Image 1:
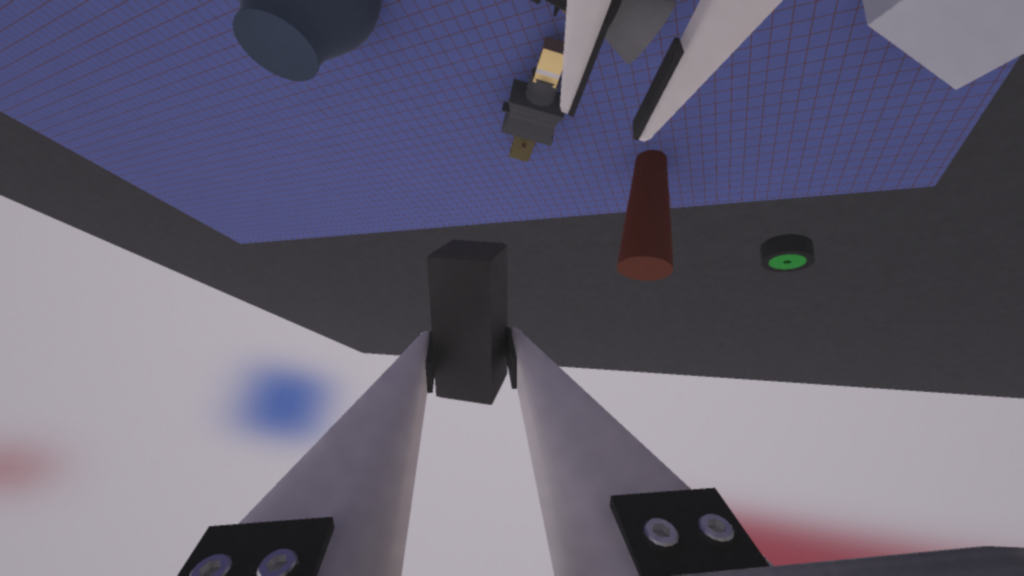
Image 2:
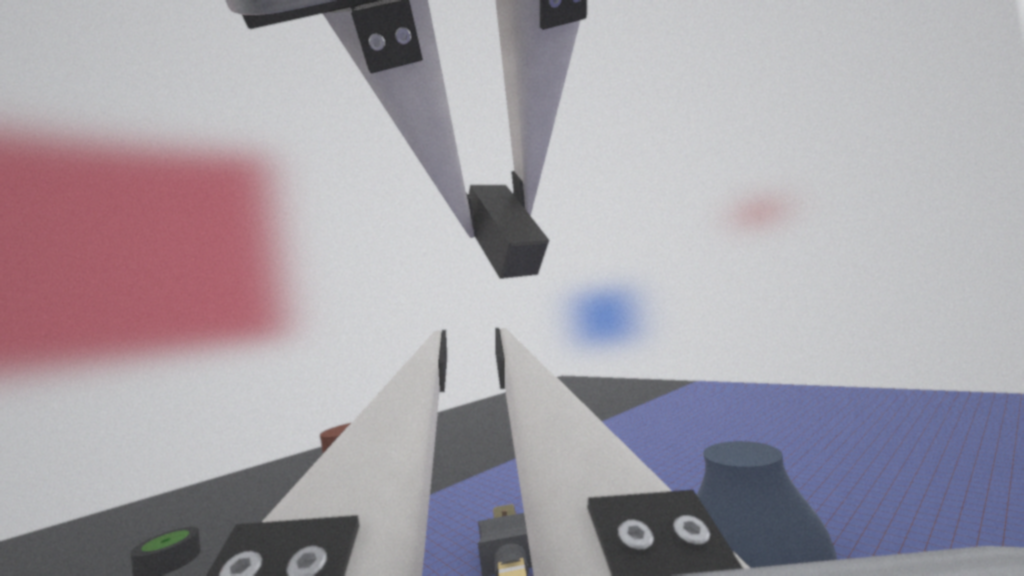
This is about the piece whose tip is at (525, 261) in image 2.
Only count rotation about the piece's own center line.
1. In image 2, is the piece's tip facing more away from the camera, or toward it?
toward
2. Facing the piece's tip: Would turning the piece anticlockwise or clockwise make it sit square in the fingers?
anticlockwise
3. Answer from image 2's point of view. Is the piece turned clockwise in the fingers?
yes
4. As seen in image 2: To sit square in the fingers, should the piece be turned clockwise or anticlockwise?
anticlockwise
